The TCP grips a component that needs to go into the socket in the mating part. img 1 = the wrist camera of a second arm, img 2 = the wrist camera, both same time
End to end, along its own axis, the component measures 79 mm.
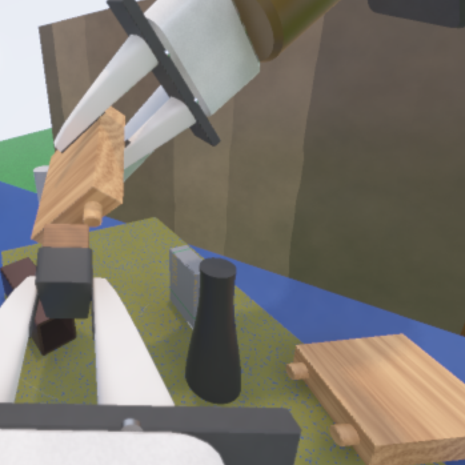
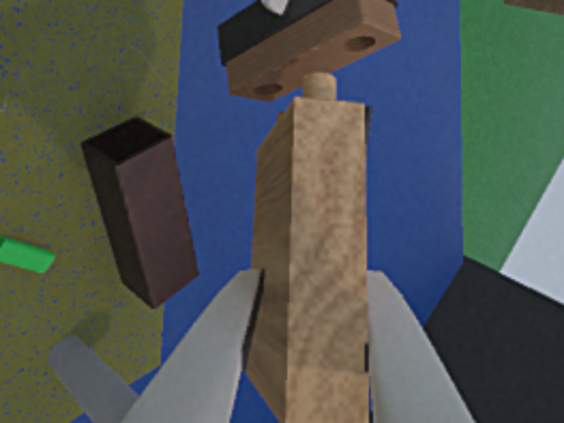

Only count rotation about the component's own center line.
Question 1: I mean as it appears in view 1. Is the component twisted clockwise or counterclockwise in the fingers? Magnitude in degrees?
counterclockwise, 16 deg
